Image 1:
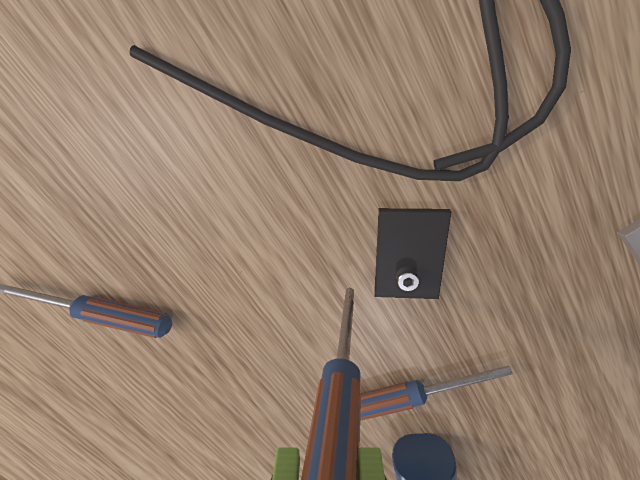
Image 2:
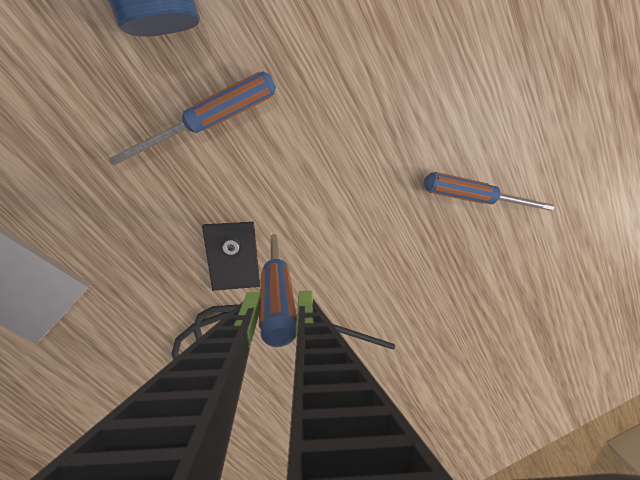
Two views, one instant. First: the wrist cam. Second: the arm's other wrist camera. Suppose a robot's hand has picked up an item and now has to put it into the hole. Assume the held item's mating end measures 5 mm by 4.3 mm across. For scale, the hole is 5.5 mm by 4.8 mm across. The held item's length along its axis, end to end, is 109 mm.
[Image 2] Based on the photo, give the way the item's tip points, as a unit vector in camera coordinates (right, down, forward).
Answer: [-0.18, -0.33, 0.93]

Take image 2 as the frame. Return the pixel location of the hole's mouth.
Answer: [230, 247]

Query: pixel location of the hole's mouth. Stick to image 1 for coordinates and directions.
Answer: [408, 282]

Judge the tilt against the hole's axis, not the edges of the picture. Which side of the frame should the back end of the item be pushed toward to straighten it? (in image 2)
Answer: Left

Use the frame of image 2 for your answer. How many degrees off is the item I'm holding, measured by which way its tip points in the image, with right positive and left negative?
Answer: -2°

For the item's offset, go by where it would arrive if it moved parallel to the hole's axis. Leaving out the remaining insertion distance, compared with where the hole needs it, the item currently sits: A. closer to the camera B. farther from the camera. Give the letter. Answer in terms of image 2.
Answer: A

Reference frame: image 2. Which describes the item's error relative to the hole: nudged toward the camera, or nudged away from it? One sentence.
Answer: It's nudged toward the camera.

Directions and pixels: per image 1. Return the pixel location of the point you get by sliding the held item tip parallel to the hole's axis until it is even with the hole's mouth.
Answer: [350, 290]

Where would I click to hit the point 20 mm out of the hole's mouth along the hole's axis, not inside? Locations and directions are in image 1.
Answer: [415, 306]

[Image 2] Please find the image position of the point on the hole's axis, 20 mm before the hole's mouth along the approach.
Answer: [226, 259]

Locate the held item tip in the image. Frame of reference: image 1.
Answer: [350, 291]

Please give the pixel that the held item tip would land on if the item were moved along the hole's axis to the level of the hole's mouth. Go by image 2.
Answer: [273, 236]

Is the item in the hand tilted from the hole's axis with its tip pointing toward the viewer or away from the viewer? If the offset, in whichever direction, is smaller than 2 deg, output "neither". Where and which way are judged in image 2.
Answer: neither

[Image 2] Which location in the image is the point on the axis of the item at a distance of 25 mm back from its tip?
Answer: [274, 250]

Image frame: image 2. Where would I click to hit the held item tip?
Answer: [273, 236]

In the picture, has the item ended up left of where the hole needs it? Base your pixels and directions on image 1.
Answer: Yes

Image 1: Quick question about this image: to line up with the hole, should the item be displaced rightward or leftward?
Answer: It should be displaced rightward.
